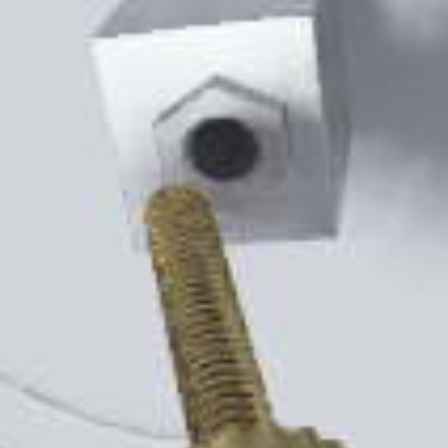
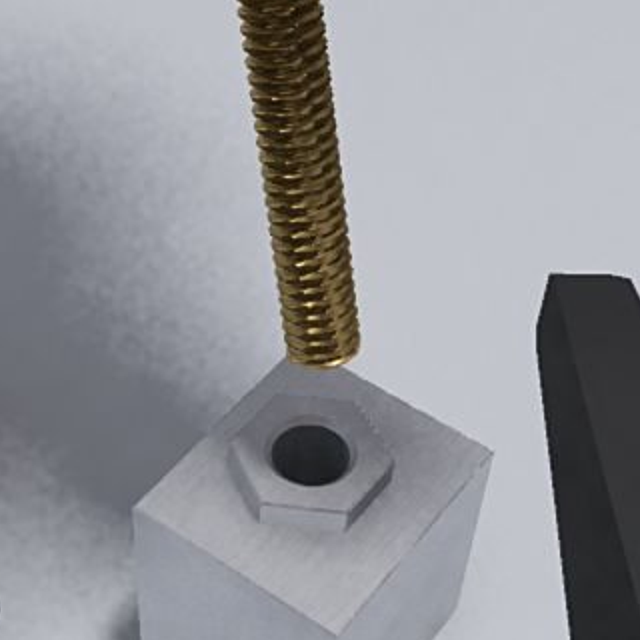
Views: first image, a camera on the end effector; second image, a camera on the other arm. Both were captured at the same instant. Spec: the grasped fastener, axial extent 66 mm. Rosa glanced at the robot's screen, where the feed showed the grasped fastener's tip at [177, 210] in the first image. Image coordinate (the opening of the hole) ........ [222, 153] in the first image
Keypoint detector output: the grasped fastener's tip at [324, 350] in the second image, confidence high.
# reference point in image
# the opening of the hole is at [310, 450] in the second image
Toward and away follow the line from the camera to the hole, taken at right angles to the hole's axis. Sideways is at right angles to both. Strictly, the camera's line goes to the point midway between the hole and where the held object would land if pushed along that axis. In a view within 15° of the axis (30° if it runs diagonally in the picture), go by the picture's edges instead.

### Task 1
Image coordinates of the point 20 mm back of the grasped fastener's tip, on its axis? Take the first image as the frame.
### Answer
[196, 291]
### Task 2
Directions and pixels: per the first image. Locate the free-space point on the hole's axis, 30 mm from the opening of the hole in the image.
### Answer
[189, 242]
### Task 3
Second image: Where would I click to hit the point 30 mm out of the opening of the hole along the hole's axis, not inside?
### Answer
[323, 304]
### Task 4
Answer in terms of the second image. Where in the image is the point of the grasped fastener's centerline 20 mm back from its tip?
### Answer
[306, 212]
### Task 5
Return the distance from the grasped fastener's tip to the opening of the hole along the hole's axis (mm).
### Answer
24.9
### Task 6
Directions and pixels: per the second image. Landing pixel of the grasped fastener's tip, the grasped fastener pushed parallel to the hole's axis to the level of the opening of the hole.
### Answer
[313, 469]
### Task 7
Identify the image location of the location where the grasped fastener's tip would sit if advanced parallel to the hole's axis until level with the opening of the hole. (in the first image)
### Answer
[206, 140]
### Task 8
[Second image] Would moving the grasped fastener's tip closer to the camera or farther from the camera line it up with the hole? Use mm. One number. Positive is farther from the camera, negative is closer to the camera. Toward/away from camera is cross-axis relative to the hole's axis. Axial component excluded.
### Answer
3.3
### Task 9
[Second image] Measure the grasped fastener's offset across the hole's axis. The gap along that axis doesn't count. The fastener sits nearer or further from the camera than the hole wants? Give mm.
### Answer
Nearer, 3.3 mm.
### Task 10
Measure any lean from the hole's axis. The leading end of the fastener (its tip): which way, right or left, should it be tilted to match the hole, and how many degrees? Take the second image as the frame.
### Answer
Left, 11°
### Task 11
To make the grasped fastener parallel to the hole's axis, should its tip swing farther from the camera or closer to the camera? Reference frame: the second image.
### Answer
Farther
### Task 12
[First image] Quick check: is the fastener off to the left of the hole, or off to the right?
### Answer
It's off to the left.
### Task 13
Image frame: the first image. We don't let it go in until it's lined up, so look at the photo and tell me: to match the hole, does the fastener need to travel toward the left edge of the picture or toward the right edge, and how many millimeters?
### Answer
Toward the right edge, 3.2 mm
